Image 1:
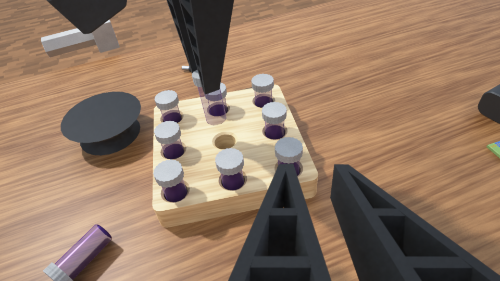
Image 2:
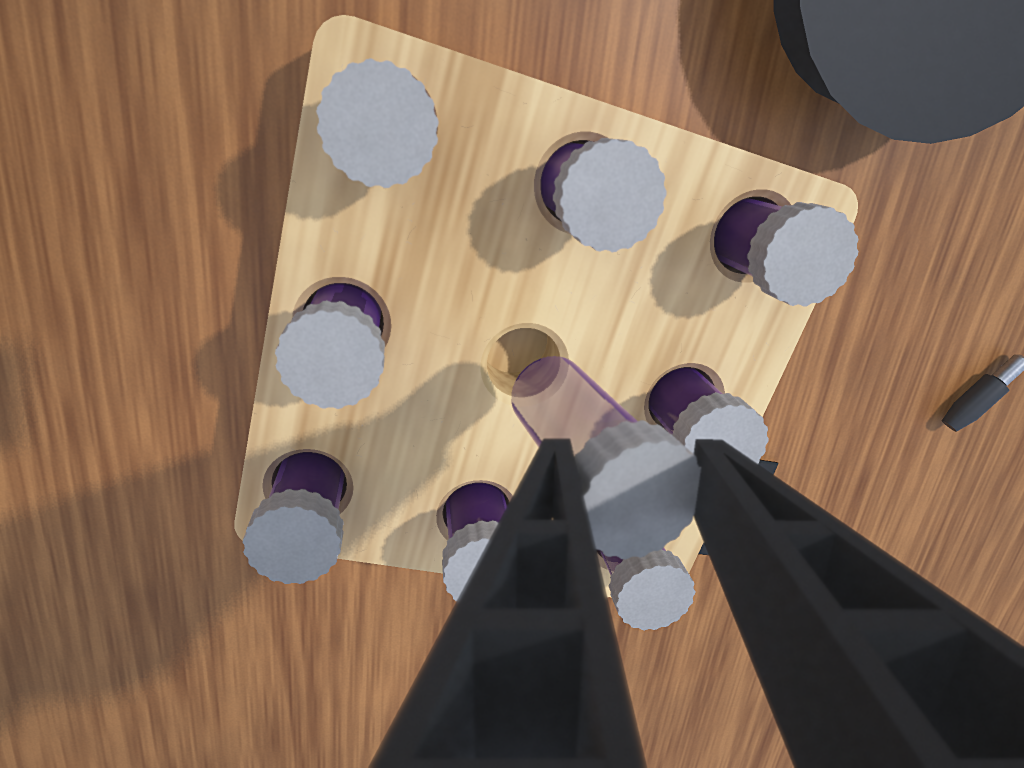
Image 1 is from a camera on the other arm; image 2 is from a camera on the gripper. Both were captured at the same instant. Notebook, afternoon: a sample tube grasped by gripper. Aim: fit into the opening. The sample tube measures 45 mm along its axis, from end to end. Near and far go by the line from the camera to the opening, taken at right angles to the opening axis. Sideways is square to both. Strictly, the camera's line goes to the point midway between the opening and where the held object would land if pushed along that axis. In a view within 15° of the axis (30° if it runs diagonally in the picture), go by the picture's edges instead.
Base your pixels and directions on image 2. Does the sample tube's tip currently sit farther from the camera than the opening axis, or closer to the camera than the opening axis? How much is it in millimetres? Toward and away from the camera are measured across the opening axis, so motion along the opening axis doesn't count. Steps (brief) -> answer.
Image 2: tip at [547, 391], opening at [525, 365]
Image 1: tip at [216, 120], opening at [224, 140]
Let g be the gap along the axis, d the offset away from image 2's camera, and s the offset to the right in image 2
s ≈ 2.2 mm
In image 2 it looks 7.2 mm out along the axis: 0.4 g + 0.92 d - 0.02 s = 7.2
In image 1 it looks 18.3 mm out along the axis: 0.72 g + 0.46 d + 0.52 s = 18.3
Solving: g = 26.0 mm, d = -3.4 mm
=> Closer, 3.4 mm
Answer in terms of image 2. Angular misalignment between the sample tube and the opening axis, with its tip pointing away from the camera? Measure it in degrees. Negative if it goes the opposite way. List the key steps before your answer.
Tip at [547, 391]
30 mm back along its center line: [604, 456]
If it were straight, that would be at [580, 458]
The difference has a component of 9.0 px farther from the camera
At about 4.74 px/mm, that's 9.0 / 4.74 = 1.9 mm
Its rear end leans asin(1.9 / 30) = 4° that way, so its tip points closer to the camera
=> -4
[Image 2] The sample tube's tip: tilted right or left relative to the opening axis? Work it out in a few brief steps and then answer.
Tip at [547, 391]
30 mm back along its center line: [604, 456]
If it were straight, that would be at [580, 458]
The difference has a component of 22.6 px right
At about 5.61 px/mm, that's 22.6 / 5.61 = 4.0 mm
Its rear end leans asin(4.0 / 30) = 8° that way, so its tip points left
=> Left
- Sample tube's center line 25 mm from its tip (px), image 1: [210, 94]
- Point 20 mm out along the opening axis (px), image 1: [221, 123]
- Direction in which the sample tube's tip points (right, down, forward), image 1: [0.14, 0.80, 0.58]
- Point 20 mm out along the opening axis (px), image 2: [539, 397]
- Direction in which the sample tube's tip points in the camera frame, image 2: [-0.29, -0.38, 0.88]
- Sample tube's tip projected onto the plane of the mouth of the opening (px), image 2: [528, 352]
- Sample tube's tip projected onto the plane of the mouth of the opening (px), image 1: [220, 141]
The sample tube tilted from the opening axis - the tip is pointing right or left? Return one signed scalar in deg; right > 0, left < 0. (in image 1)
2
